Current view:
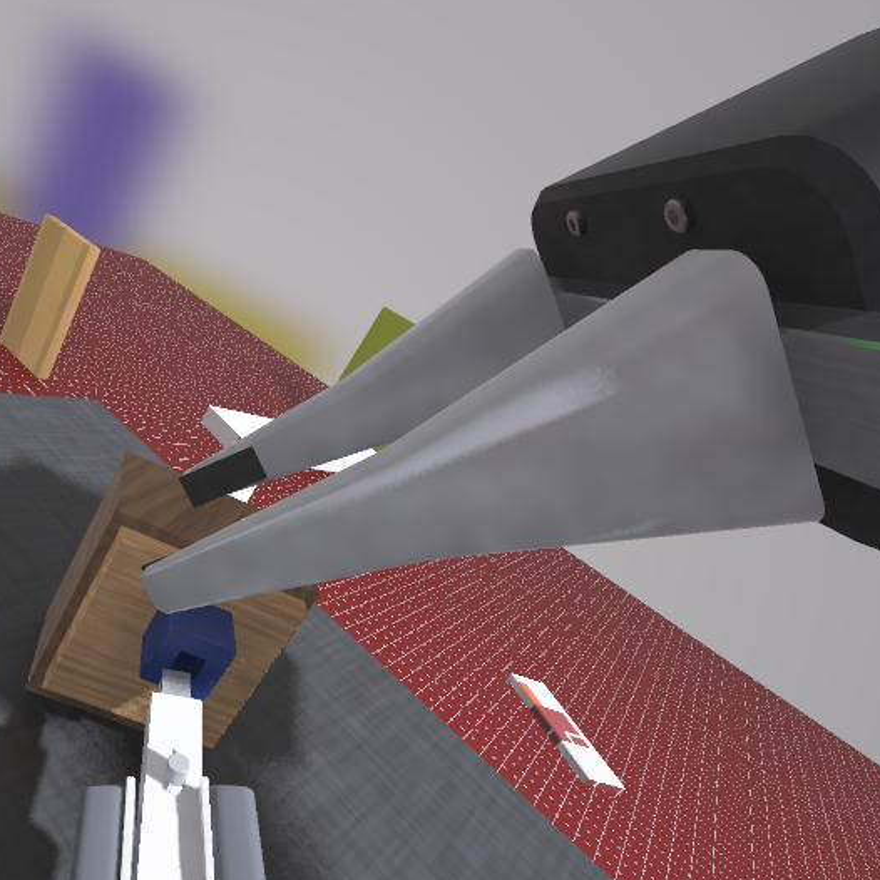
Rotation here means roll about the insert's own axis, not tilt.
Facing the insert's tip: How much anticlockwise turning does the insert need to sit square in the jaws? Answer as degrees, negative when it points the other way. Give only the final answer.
-11

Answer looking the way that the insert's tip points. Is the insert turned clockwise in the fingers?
yes
